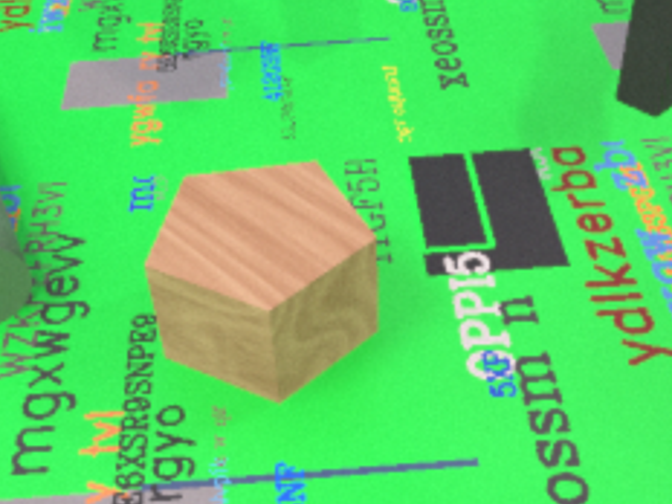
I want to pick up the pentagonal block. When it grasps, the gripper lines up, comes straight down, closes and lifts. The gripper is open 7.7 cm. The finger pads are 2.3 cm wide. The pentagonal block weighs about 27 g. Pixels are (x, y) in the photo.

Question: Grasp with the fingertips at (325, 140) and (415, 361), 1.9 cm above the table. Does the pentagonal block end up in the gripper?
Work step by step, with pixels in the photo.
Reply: Way in: clear.
The fingers overlap it by 1.0 cm from their tips.
Width at the pads: 3.5 cm
Once gripped, the pads press on it about 20° from head-on.
Weight: about 27 g
Center of mass: (263, 275), 1.8 cm horizontally from the middle of where it's gripped
The pads can hold that.
Answer: Yes.
